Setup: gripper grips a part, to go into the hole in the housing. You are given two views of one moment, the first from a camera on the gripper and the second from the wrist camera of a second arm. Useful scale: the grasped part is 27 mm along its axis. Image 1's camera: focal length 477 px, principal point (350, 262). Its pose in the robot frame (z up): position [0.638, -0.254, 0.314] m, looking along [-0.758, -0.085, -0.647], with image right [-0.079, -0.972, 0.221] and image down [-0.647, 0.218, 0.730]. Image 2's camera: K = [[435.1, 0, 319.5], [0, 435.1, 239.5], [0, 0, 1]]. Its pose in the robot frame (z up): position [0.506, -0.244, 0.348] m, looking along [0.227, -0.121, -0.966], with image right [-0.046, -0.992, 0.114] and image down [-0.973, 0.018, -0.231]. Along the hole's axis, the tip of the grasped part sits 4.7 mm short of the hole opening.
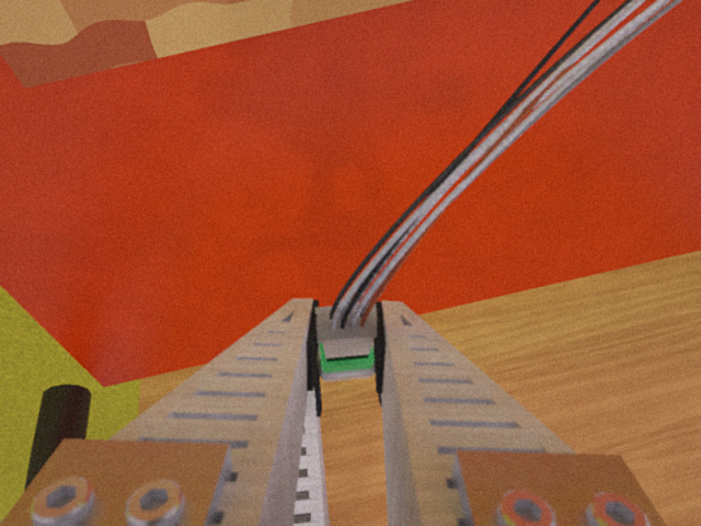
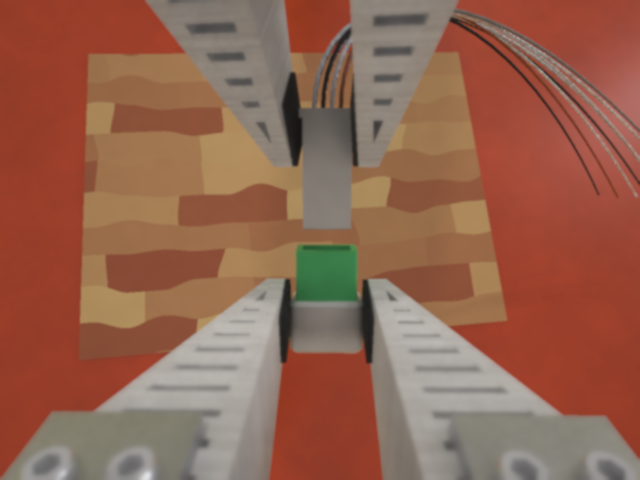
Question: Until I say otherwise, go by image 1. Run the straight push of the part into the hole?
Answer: Yes. It's lined up and straight, so guide it straight in.
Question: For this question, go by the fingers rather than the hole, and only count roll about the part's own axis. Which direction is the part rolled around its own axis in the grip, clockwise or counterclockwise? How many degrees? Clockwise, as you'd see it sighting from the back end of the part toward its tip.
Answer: counterclockwise, 7 deg
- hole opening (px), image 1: (346, 347)
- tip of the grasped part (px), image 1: (346, 343)
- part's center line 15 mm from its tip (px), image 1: (346, 332)
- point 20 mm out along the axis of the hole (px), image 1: (346, 332)
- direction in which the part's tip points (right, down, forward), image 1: [-0.01, 0.33, 0.94]
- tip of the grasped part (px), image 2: (326, 228)
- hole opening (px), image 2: (326, 247)
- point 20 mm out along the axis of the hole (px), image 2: (326, 162)
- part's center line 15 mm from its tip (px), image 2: (327, 163)
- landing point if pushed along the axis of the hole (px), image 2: (326, 247)
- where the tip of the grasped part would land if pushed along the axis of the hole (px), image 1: (346, 346)
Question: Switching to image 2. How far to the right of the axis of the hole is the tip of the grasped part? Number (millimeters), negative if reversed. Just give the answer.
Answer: 0.1
